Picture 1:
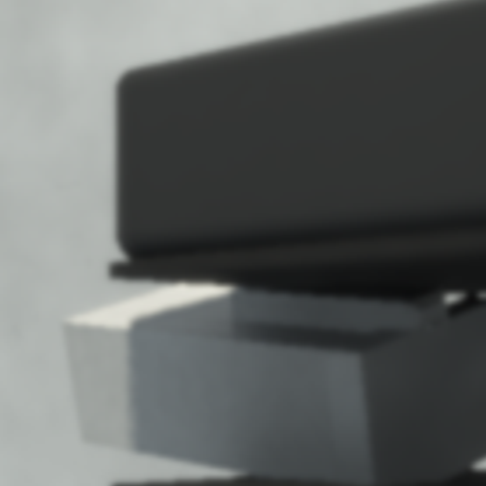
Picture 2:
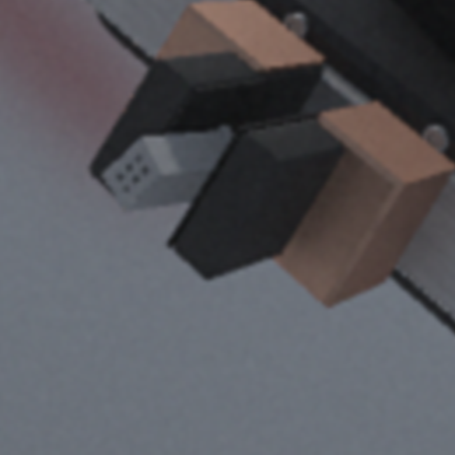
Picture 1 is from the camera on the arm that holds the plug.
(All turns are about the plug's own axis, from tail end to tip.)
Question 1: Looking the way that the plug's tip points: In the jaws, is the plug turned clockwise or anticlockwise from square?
anticlockwise
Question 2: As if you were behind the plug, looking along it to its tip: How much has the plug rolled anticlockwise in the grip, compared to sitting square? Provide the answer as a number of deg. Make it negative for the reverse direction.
+15.7
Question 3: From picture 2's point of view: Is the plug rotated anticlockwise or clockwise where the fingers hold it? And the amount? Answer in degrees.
clockwise, 15.7°
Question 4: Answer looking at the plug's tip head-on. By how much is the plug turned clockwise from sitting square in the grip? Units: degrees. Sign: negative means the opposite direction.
+15.7
